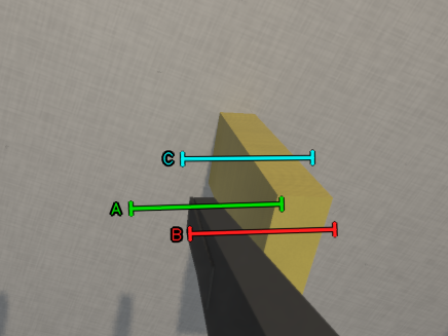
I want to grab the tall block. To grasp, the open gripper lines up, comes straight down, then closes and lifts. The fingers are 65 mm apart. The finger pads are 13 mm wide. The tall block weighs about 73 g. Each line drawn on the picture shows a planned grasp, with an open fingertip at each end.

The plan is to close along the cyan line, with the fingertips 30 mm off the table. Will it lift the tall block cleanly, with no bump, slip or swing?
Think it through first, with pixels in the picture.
Open fingertips: (182, 159) and (312, 157)
Way in: clear.
The fingers overlap it by 64 mm from their tips.
Width at the pads: 19 mm
Once gripped, the pads press on it head-on.
Weight: about 73 g
Center of mass: (254, 188), 8 mm horizontally from the middle of where it's gripped
The pads can hold that.
Answer: Yes.
